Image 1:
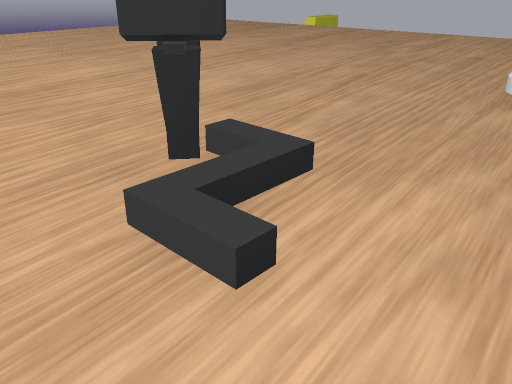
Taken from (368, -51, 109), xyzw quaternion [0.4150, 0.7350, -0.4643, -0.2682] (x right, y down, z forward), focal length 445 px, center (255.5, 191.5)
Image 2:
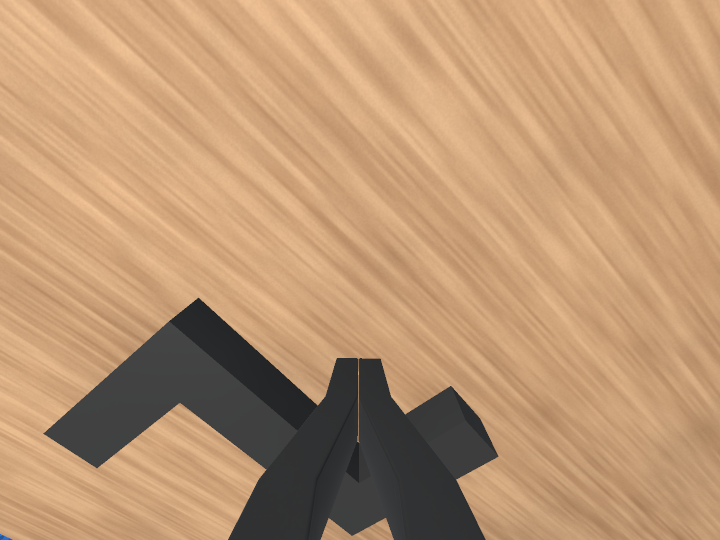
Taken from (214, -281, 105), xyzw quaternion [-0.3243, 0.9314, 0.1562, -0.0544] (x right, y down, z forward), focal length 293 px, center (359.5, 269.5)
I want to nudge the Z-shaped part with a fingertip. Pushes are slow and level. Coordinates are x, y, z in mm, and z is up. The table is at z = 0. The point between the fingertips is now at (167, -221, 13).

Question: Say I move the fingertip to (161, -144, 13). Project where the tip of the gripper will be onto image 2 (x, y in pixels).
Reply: (263, 496)

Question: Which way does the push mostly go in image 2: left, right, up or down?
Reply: down

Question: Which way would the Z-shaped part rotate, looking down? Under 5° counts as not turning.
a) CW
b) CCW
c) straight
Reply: a

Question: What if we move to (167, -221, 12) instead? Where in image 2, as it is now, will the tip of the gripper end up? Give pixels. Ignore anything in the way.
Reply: (358, 377)
